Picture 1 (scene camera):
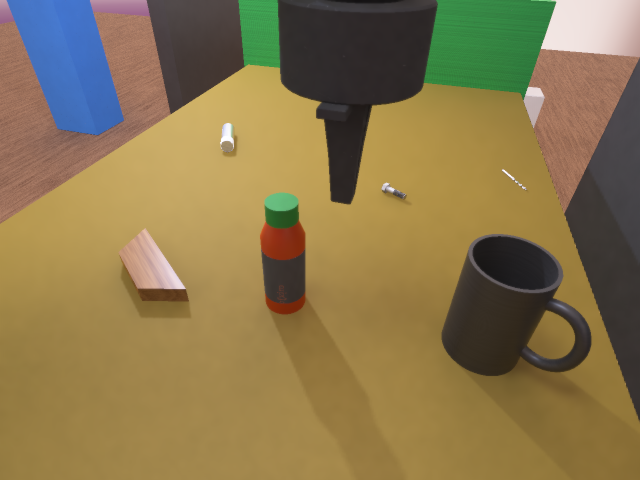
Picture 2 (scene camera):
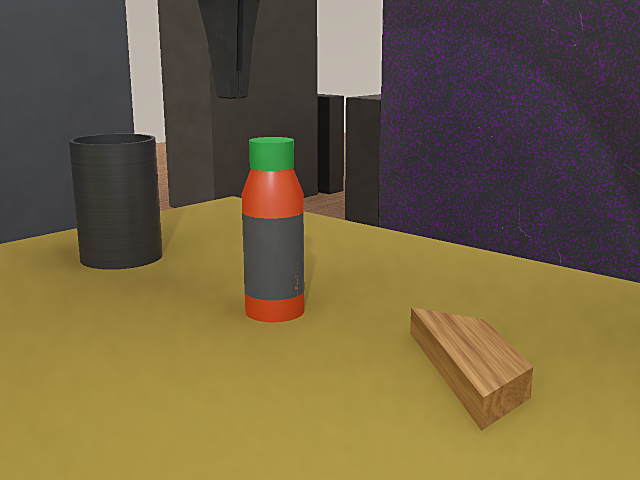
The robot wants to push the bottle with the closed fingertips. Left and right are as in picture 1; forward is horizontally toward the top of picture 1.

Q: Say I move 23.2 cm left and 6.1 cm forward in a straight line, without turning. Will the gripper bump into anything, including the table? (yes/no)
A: no
